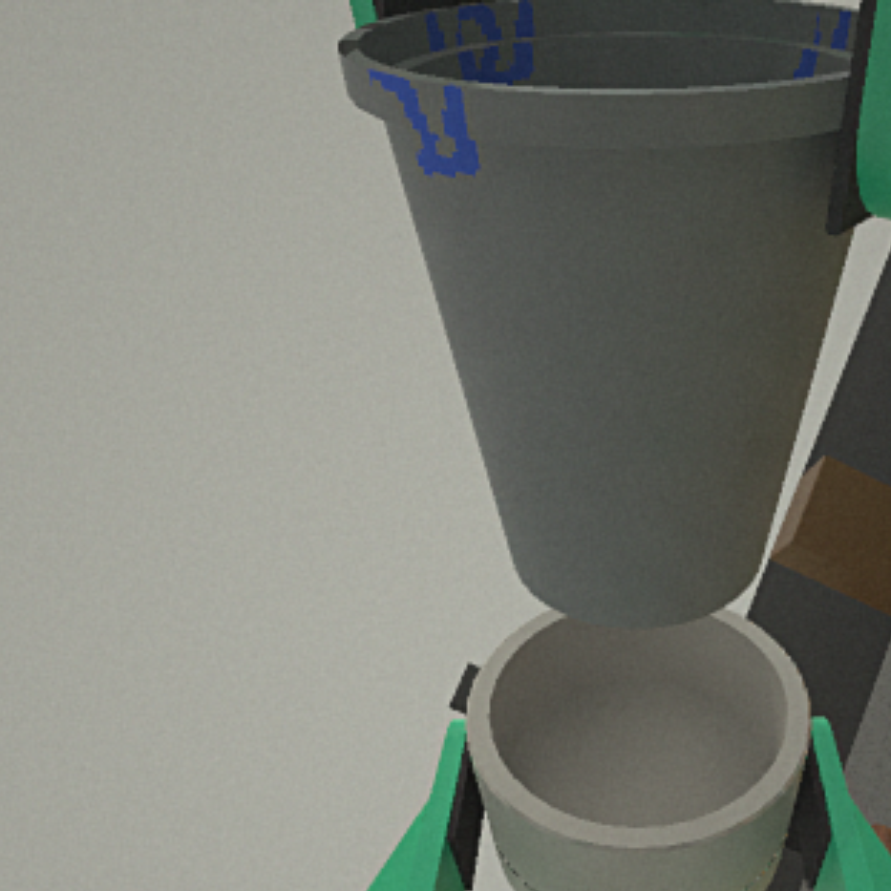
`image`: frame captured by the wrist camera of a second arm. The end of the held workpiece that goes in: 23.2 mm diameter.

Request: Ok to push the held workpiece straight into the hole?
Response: Yes. It's lined up and straight, so guide it straight in.
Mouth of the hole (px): [638, 700]
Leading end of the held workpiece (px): [637, 543]
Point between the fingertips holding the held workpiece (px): [643, 156]
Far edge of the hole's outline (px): [637, 601]
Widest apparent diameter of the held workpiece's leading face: 251 px
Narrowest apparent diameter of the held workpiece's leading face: 153 px
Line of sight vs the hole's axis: 42°
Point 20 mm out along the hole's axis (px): [637, 559]
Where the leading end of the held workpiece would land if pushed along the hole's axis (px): [638, 700]
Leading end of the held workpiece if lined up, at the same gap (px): [637, 543]
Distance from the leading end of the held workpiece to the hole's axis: 0.0 mm
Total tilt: 0°
